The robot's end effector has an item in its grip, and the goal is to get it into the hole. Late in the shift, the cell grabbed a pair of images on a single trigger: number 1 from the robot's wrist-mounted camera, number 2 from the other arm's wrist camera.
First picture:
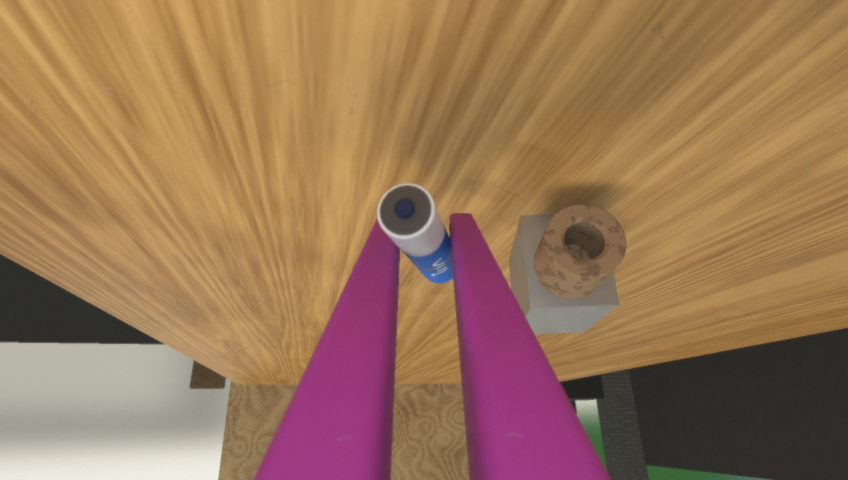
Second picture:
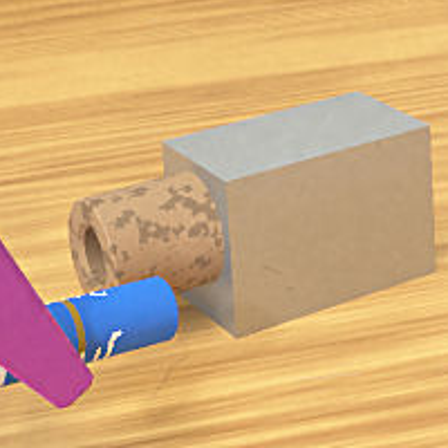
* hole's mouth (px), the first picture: (585, 239)
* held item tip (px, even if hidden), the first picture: (440, 264)
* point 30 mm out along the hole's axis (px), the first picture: (618, 187)
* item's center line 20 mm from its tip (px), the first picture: (427, 244)
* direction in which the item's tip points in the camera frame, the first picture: [0.17, 0.27, 0.95]
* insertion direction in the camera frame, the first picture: [0.08, 0.37, 0.93]
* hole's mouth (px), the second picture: (91, 257)
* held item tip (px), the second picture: (163, 308)
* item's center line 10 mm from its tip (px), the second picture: (109, 322)
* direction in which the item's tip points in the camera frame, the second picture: [0.78, -0.08, 0.62]
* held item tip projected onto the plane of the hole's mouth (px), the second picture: (185, 301)
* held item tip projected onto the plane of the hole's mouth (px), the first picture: (440, 269)

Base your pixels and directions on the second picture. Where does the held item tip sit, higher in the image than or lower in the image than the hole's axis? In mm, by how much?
12 mm lower

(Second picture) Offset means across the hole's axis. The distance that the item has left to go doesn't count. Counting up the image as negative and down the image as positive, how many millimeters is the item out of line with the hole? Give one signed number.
+12 mm

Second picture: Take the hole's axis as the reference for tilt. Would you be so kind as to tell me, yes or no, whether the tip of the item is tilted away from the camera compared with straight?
Yes

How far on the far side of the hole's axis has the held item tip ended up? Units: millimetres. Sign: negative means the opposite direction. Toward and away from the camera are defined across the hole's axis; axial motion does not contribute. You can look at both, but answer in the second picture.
-39

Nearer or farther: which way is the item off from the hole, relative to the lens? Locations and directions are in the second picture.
Nearer
